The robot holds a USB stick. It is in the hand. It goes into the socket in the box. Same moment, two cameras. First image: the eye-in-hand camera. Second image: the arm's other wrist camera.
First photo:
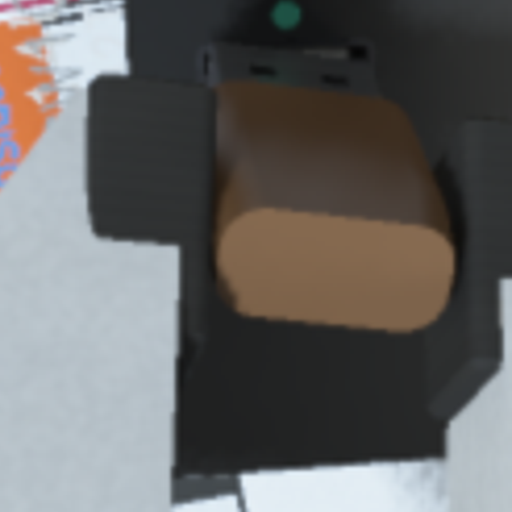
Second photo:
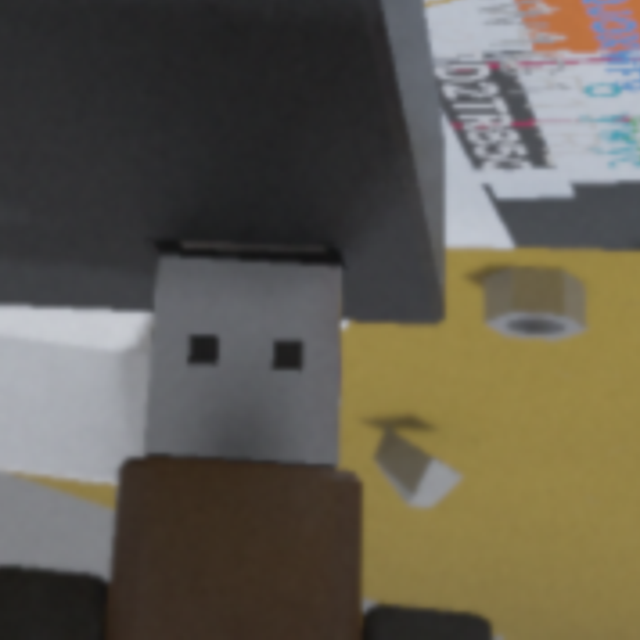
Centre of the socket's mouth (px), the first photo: (286, 76)
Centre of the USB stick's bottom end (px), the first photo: (287, 78)
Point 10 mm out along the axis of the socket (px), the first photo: (299, 140)
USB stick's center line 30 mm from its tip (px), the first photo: (329, 247)
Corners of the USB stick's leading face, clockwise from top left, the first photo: (212, 39), (370, 60), (359, 116), (203, 96)
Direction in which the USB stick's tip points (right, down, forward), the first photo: [-0.14, -0.38, 0.91]
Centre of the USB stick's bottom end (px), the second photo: (249, 264)
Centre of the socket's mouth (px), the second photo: (250, 254)
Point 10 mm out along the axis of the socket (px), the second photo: (238, 416)
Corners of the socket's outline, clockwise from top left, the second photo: (151, 240), (339, 246), (347, 269), (166, 262)
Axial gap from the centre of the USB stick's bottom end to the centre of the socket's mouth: 0.1 cm
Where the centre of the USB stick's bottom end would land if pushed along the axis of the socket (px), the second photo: (250, 255)
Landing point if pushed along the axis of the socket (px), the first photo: (286, 75)
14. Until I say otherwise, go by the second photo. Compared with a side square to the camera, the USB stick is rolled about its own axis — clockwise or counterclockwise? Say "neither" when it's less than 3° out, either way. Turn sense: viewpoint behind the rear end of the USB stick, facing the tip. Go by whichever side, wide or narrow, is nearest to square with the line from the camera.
neither
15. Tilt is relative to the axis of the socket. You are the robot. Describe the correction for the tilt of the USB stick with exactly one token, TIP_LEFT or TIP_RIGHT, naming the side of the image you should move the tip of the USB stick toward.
TIP_RIGHT
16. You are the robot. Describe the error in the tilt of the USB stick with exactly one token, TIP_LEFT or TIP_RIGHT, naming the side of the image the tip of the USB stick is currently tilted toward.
TIP_LEFT
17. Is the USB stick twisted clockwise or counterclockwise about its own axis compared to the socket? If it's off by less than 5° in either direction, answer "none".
Clockwise
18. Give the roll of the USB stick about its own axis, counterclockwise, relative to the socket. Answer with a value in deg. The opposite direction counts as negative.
-10
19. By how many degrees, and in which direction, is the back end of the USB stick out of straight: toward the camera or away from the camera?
7°, away from the camera
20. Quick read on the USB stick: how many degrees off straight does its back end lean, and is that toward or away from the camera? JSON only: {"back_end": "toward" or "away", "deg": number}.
{"back_end": "away", "deg": 7}
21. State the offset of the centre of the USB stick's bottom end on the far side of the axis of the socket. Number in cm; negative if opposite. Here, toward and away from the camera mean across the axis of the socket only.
0.0
